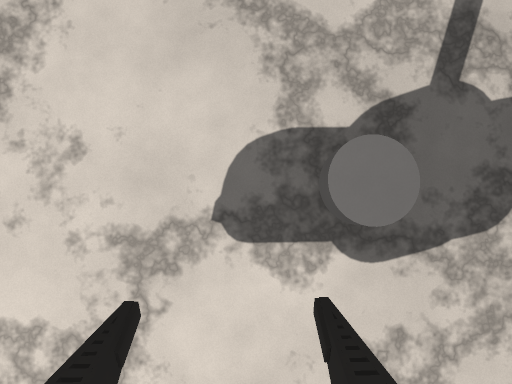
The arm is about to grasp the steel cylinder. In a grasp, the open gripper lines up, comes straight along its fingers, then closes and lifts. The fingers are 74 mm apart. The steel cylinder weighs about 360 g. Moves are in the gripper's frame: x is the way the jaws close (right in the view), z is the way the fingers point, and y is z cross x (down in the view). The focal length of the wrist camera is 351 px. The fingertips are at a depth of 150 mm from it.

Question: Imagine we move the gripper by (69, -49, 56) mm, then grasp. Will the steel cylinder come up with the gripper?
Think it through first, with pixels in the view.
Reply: Open fingertips: (292, 151) and (435, 150)
Their height above the table: 31 mm
Way in: clear.
Between the pads: nothing. They close 6 mm short of it.
Answer: No
